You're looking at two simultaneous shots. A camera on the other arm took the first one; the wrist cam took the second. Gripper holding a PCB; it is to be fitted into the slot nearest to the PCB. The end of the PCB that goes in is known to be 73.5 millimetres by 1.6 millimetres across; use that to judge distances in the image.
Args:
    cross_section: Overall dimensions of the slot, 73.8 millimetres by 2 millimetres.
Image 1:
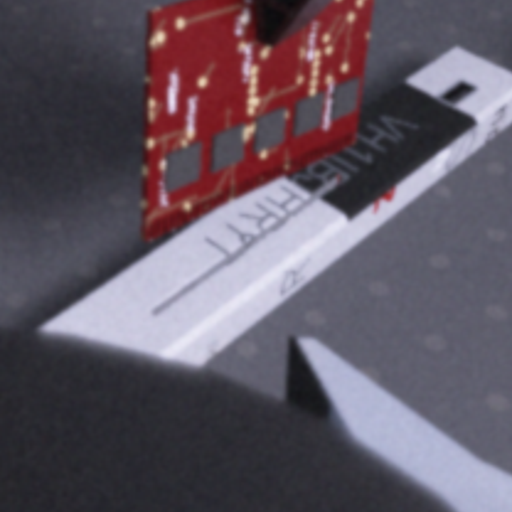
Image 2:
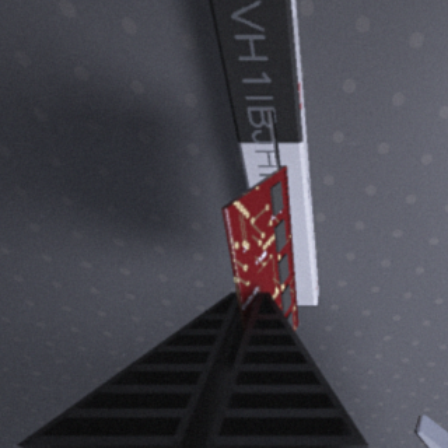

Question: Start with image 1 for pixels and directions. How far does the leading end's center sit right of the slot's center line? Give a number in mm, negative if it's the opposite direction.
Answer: -1.2

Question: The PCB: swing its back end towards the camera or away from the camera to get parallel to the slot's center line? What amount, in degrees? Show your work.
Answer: Leading end at (257, 187)
30 mm back along its center line: (268, 59)
If it were straight, that would be at (275, 76)
The difference has a component of 20.6 px away from the camera
At about 2.71 px/mm, that's 20.6 / 2.71 = 7.6 mm
Its back end leans asin(7.6 / 30) = 15° that way, so its leading end points towards the camera
So: 15° towards

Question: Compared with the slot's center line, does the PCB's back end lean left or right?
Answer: Left

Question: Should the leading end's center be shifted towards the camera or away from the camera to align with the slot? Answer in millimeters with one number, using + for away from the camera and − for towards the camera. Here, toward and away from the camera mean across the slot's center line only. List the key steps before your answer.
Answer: Image 1: leading end at (257, 187), slot at (254, 239)
Image 2: leading end at (292, 254), slot at (282, 197)
Let g be the gap along the axis, d the offset away from image 1's camera, and s the offset to the right in image 1
s ≈ -1.2 mm
In image 1 it looks 11.5 mm out along the axis: 0.73 g + 0.68 d = 11.5
In image 2 it looks 21.4 mm out along the axis: 0.49 g - 0.5 d - 0.71 s = 21.4
Solving: g = 28.2 mm, d = -13.4 mm
So: +13.4

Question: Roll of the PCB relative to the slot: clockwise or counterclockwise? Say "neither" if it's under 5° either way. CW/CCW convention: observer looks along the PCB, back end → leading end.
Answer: neither

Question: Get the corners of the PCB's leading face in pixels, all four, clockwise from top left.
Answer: (145, 237), (345, 144), (351, 146), (151, 240)

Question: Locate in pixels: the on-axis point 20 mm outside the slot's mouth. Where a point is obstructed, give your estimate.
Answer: (264, 178)

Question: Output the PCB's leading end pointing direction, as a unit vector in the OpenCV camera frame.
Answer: [0.00, 0.87, 0.49]

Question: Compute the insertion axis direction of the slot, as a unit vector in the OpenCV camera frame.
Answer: [-0.01, 0.72, 0.70]

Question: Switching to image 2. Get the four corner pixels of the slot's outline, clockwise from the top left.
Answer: (268, 113), (273, 113), (292, 259), (288, 259)

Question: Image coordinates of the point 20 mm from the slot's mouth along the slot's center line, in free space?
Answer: (275, 220)

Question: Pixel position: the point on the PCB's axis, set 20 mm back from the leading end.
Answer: (274, 277)

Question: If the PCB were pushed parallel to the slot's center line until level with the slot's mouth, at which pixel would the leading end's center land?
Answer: (298, 219)

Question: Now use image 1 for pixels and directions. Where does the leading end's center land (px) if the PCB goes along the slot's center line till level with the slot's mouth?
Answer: (243, 275)
